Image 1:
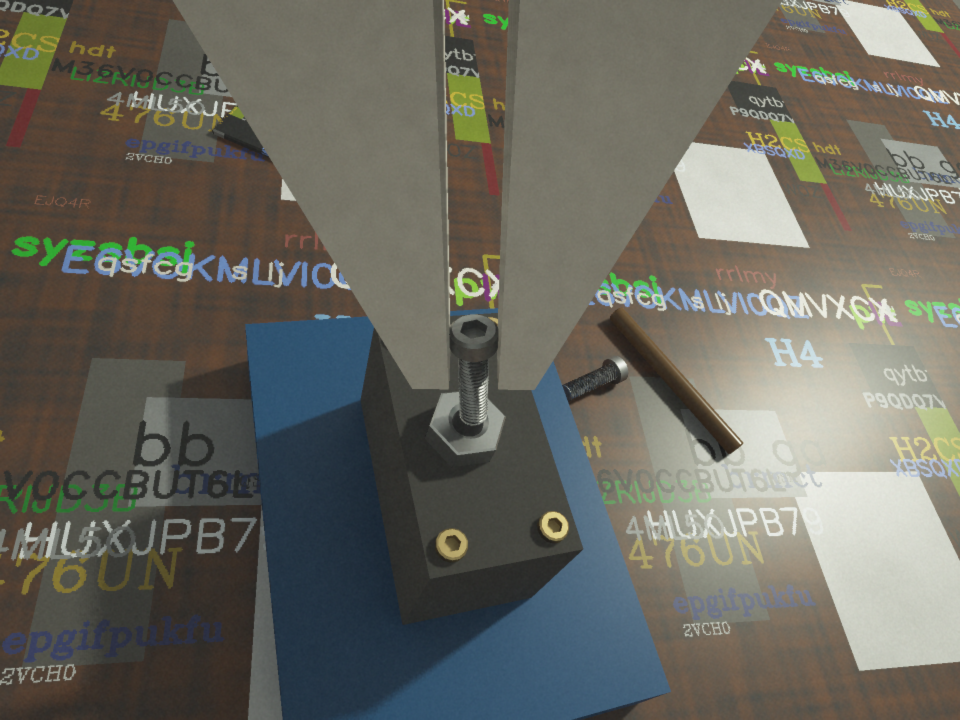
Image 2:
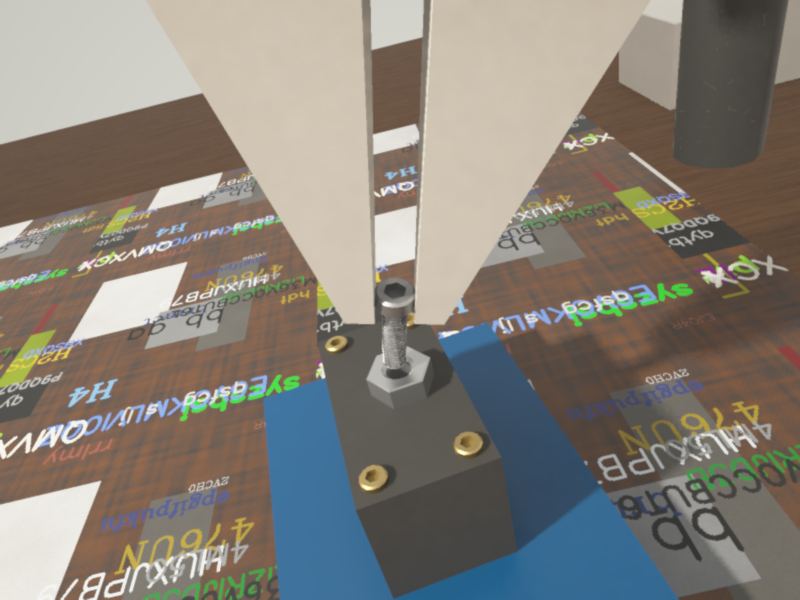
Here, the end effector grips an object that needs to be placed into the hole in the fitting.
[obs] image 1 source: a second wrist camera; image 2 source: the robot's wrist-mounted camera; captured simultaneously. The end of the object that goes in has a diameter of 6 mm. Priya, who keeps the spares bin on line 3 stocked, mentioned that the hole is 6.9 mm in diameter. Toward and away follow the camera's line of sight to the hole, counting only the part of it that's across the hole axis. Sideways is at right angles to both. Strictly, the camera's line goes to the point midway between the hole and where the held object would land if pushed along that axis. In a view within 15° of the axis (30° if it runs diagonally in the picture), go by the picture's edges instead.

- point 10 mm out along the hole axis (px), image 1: [479, 396]
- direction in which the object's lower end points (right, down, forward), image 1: [-0.01, 0.70, 0.71]
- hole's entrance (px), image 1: [468, 420]
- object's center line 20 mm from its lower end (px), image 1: [473, 347]
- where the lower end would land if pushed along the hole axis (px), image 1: [470, 420]
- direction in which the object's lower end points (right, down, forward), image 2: [-0.01, 0.70, 0.71]
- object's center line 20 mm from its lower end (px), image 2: [394, 305]

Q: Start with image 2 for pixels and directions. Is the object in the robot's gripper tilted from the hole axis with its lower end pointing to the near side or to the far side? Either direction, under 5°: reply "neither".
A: far side
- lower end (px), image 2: [394, 360]
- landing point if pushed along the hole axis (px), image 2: [396, 367]
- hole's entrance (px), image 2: [398, 367]
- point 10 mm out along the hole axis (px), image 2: [389, 337]
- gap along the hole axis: 2 mm
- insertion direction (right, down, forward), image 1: [-0.23, 0.54, 0.81]
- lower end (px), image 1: [473, 415]

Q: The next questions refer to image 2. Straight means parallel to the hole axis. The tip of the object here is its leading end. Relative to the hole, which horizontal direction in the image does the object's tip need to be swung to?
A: Right

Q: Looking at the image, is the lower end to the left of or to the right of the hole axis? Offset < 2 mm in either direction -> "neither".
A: neither
